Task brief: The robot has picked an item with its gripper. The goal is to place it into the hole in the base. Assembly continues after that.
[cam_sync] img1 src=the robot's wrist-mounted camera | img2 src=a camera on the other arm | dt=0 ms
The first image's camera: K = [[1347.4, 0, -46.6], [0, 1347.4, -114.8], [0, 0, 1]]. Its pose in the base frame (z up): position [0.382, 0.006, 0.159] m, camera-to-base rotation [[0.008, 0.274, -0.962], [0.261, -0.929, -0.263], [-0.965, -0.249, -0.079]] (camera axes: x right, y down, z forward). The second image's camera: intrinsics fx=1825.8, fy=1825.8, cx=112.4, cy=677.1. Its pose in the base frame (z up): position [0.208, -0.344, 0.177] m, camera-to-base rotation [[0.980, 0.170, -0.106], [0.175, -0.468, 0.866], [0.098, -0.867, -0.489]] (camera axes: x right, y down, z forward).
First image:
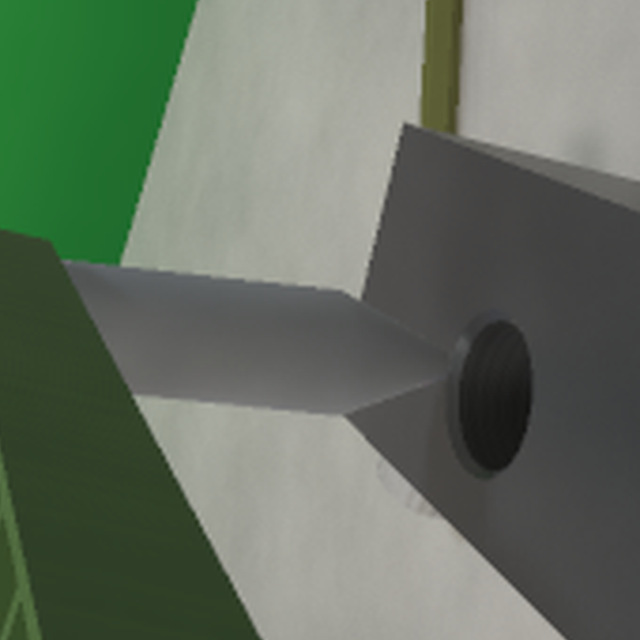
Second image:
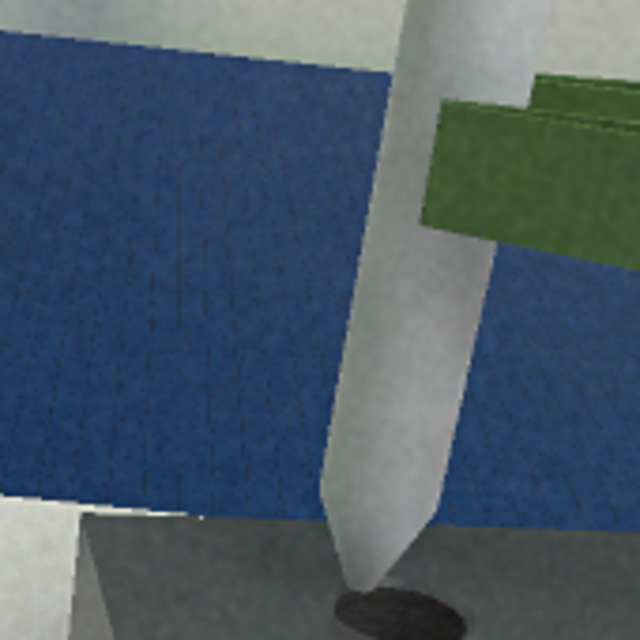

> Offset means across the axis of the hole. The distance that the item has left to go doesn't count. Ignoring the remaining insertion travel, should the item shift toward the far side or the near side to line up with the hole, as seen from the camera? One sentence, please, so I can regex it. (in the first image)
It should shift toward the near side.
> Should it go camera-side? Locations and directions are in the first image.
Yes.
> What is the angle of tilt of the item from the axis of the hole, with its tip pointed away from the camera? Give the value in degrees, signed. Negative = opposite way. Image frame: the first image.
-3
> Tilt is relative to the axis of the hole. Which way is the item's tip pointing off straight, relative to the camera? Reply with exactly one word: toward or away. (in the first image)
toward
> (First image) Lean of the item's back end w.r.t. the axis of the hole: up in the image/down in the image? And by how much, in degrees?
down, 7°
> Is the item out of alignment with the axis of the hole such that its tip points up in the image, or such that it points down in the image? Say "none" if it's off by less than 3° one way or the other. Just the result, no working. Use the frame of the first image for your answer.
up
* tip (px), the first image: (442, 362)
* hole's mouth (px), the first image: (487, 392)
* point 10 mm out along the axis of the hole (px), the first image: (420, 376)
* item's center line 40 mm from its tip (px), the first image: (172, 334)
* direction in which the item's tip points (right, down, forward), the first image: [0.99, 0.12, 0.05]
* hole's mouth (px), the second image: (401, 610)
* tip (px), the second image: (360, 584)
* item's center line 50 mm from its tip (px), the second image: (422, 277)
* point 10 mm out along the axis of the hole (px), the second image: (413, 550)
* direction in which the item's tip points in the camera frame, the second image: [-0.08, 0.80, 0.60]
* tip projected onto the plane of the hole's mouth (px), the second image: (356, 605)
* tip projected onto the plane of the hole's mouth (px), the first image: (466, 368)
